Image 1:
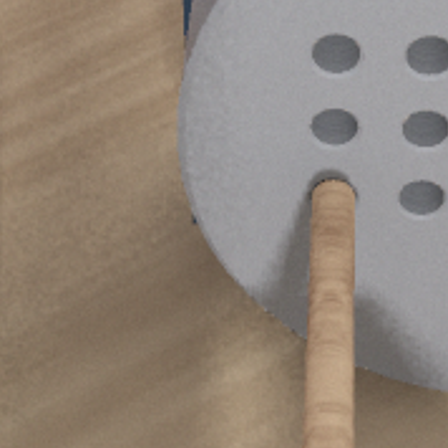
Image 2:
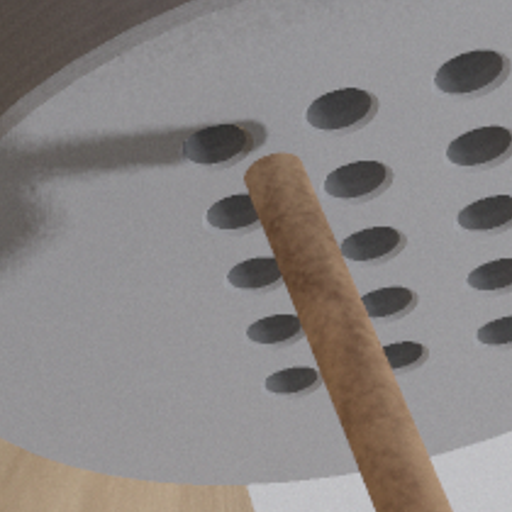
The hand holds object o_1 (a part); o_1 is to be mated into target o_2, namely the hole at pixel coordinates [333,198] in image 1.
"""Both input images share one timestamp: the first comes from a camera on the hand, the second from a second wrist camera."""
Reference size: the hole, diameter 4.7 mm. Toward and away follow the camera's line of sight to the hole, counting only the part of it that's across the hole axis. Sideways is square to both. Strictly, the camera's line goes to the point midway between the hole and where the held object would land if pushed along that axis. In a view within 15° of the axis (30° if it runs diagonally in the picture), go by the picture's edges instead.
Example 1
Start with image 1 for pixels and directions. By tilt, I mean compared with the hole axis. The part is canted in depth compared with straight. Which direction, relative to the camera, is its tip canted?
Away from the camera
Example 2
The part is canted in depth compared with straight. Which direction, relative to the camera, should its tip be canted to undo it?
Toward the camera
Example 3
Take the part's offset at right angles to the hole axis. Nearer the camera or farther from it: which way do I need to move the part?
Farther from it.
